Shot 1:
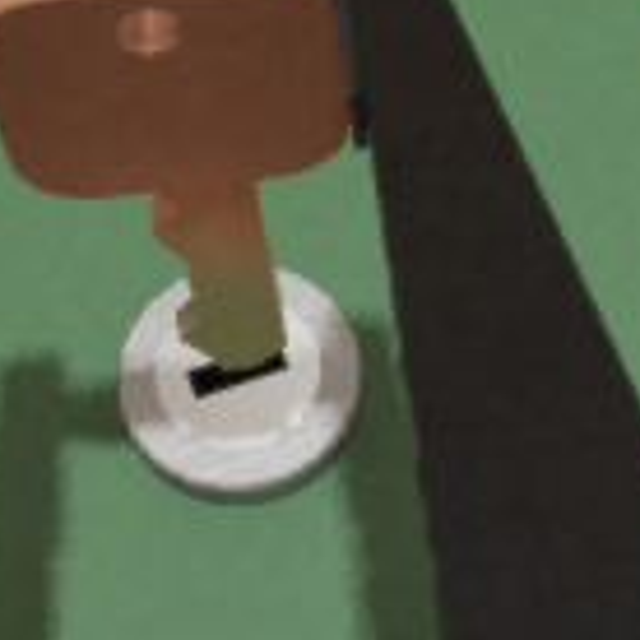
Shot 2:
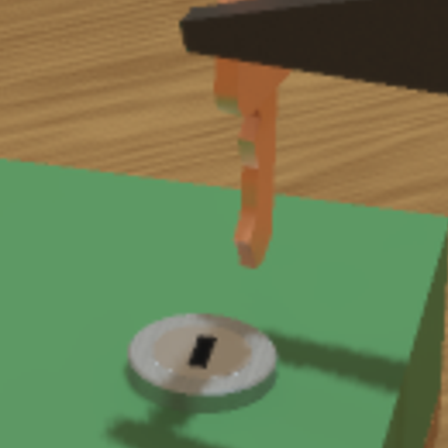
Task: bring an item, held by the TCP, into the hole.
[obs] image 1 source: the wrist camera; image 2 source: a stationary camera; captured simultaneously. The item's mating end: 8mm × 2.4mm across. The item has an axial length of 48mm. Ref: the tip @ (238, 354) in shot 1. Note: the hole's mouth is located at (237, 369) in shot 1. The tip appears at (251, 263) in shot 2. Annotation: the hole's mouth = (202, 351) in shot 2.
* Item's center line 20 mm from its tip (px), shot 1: (203, 219)
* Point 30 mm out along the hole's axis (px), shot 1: (187, 182)
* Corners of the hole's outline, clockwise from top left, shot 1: (186, 371), (279, 340), (289, 368), (195, 400)
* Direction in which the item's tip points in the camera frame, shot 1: [0.16, 0.63, 0.76]
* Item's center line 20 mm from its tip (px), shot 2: (256, 136)
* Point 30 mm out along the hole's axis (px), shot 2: (207, 164)
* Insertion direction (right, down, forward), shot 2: [-0.01, 0.91, 0.41]
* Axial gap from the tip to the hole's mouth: 15.4 mm
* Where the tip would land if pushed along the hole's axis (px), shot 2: (248, 358)
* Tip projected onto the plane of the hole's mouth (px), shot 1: (260, 439)

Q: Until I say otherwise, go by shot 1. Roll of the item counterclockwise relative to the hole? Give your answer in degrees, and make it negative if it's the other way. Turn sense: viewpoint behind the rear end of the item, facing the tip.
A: -13

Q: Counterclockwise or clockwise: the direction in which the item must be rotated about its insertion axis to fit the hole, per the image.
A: counterclockwise

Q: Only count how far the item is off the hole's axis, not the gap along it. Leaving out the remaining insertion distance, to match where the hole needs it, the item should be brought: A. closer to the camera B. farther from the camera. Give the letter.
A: B

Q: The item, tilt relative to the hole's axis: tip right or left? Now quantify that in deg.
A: 0°
